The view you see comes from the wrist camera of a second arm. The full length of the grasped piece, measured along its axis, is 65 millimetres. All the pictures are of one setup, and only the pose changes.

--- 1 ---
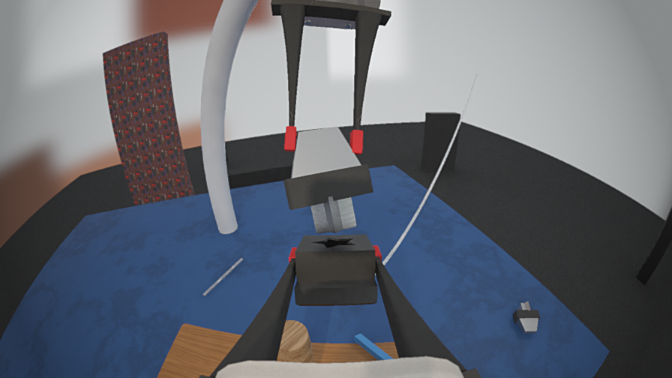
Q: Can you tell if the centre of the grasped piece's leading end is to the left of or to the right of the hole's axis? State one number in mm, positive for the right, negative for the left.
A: +1.5
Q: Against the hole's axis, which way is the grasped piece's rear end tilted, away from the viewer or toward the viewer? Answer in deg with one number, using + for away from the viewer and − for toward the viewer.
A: +1

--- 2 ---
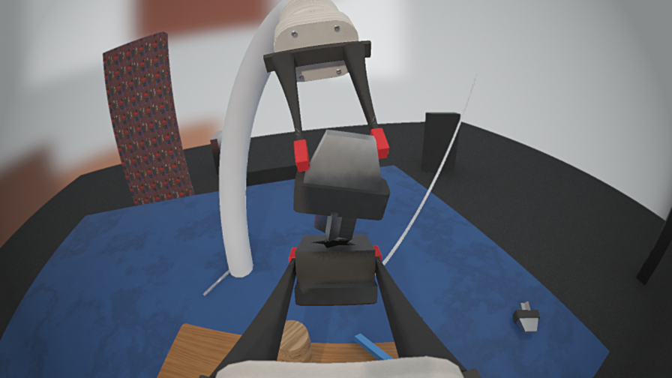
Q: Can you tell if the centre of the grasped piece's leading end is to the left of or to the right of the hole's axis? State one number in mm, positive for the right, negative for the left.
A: -0.1
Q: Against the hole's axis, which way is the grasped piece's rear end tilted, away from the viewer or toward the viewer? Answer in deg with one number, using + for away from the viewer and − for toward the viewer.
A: -31
